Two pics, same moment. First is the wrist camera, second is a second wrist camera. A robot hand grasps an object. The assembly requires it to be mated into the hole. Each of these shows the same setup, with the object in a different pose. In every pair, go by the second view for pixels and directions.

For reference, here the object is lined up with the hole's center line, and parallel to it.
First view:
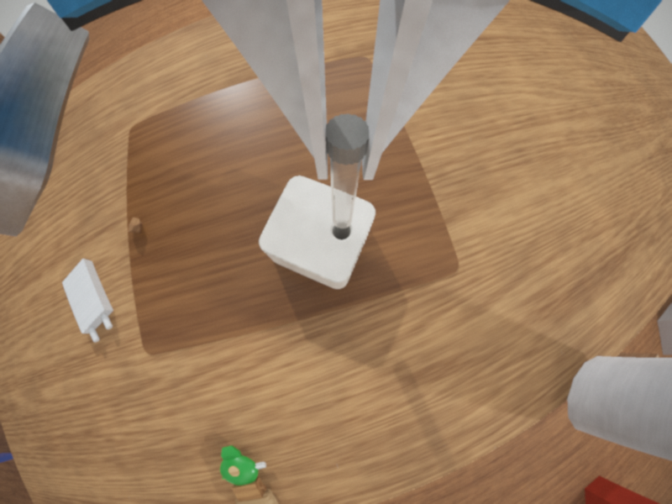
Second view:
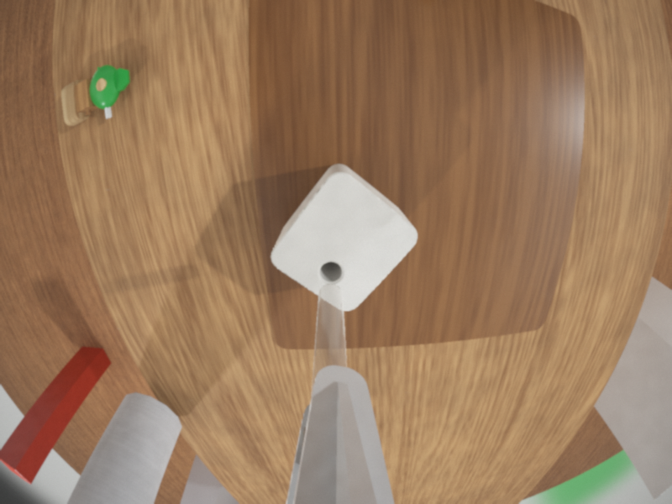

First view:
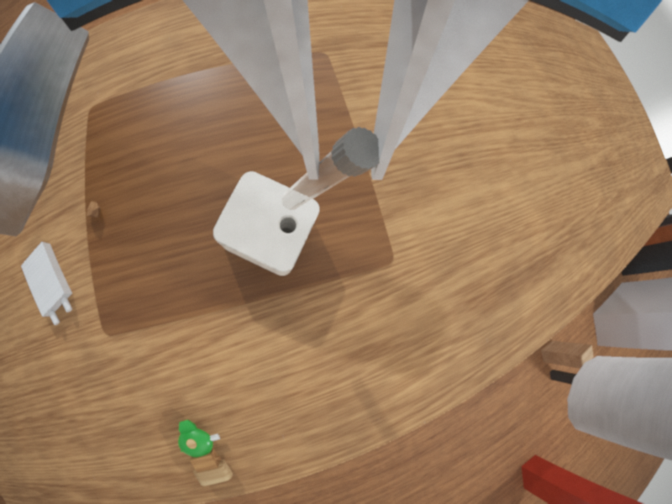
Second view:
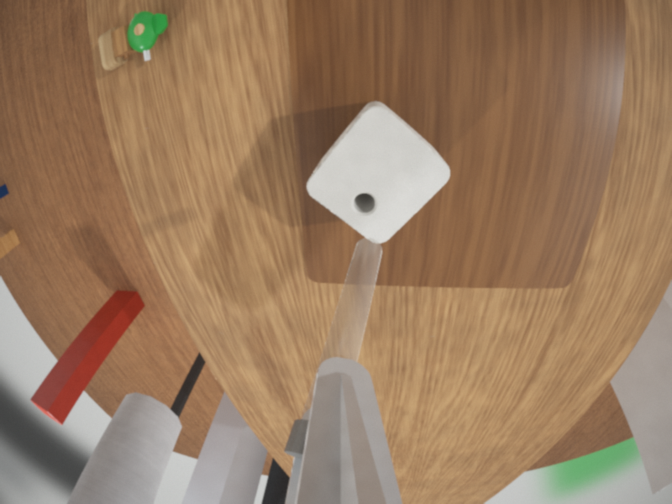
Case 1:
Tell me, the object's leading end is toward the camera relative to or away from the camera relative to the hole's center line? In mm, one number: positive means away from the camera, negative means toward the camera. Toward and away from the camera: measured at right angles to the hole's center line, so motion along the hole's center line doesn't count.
0.6
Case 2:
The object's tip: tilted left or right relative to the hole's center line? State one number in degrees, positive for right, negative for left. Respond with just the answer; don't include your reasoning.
7.8
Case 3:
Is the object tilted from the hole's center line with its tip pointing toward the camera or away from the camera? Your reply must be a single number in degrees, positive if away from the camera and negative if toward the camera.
-10.9
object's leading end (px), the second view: (369,247)
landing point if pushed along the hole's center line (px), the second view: (371,205)

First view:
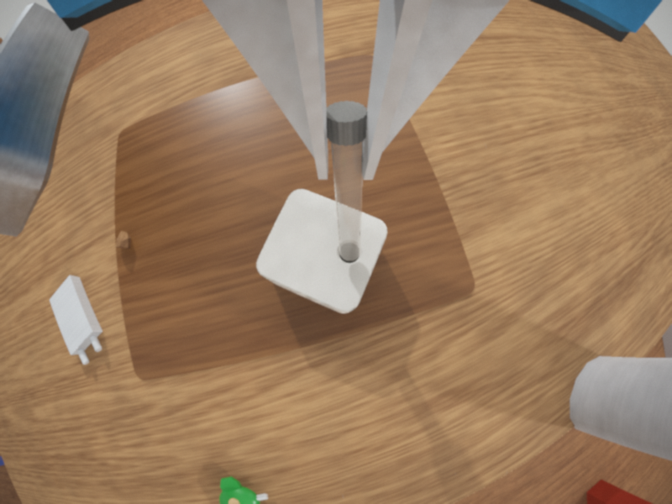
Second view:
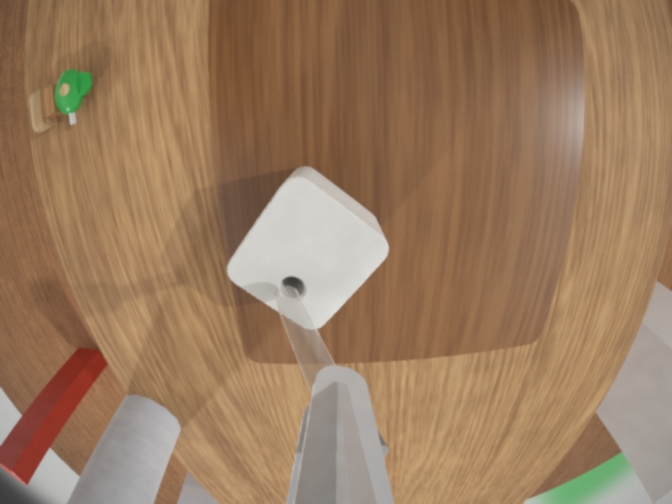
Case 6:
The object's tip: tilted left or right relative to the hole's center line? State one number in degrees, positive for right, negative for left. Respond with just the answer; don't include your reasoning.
-20.1
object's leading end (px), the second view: (285,295)
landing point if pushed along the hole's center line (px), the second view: (287,287)

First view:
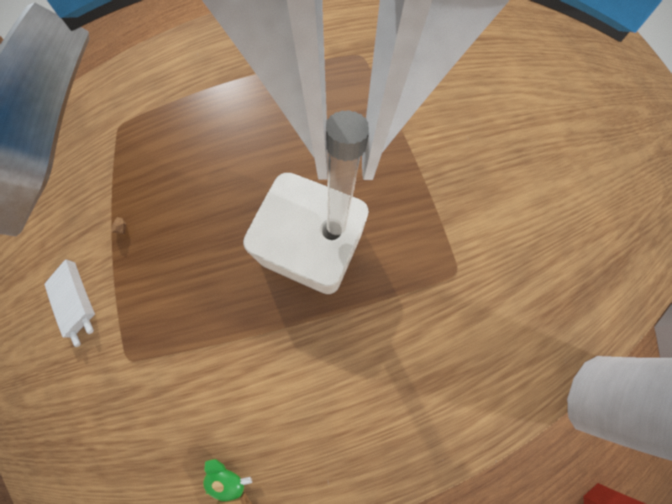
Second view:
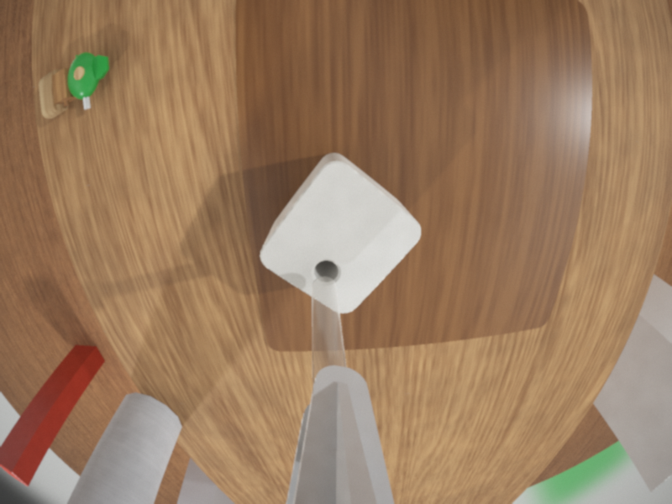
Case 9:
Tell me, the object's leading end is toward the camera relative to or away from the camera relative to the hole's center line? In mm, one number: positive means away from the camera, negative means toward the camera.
2.6
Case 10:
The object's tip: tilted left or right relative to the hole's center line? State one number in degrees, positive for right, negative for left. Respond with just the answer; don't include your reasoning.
-1.8
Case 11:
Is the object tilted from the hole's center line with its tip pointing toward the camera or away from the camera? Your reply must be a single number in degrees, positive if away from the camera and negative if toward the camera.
-1.8
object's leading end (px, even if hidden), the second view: (323,286)
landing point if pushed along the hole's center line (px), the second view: (323,276)

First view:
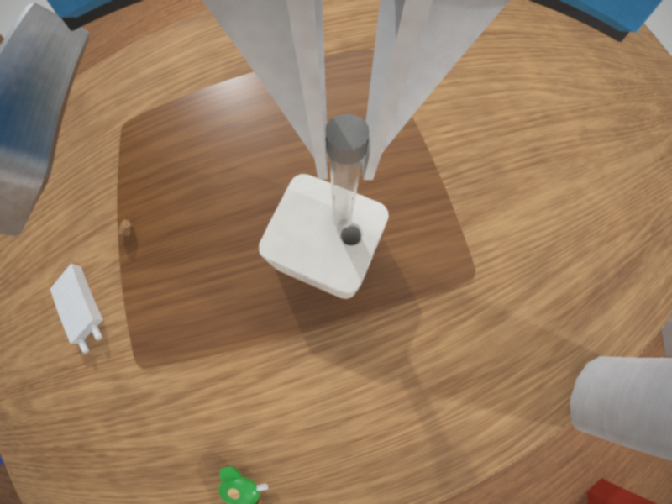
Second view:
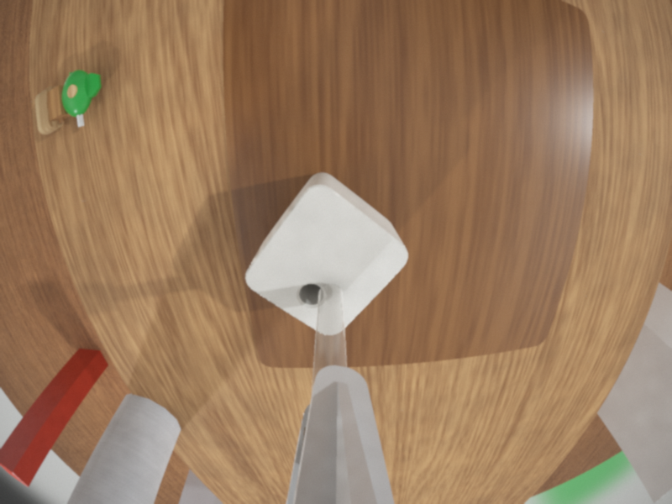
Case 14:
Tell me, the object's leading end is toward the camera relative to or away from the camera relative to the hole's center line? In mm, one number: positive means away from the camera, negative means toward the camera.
-3.9
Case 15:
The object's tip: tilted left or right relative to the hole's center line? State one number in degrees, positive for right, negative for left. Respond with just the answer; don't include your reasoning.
0.1
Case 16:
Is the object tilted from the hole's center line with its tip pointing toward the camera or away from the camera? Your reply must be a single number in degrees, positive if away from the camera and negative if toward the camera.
0.1
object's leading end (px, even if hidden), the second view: (330,293)
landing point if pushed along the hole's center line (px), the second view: (330,290)
